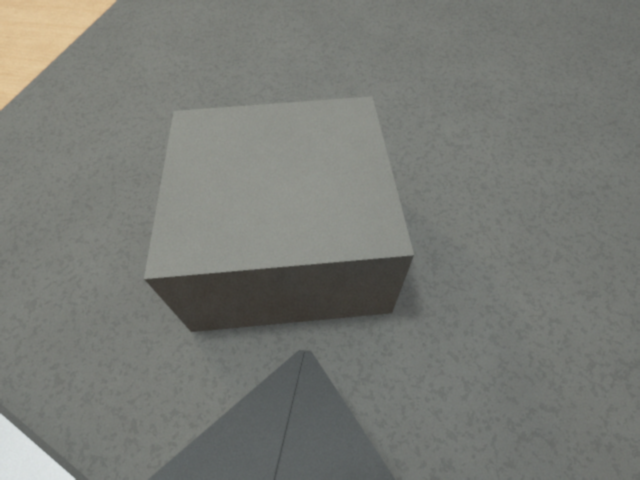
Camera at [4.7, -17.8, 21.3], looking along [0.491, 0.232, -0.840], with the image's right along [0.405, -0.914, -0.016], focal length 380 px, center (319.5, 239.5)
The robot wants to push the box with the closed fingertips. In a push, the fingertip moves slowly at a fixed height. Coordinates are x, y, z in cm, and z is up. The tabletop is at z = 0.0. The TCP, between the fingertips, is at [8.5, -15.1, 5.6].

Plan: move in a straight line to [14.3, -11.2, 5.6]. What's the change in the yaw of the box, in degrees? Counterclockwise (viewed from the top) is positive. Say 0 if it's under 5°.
0

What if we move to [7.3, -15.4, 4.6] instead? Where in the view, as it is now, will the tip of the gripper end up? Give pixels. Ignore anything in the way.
[298, 390]

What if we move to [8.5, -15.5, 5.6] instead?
[312, 357]

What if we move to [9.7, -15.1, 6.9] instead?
[316, 316]

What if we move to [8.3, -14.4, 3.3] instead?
[290, 365]

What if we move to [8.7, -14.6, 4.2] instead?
[296, 354]

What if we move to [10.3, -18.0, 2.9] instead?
[378, 359]

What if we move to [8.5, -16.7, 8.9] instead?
[342, 344]

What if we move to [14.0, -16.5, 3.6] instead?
[375, 278]
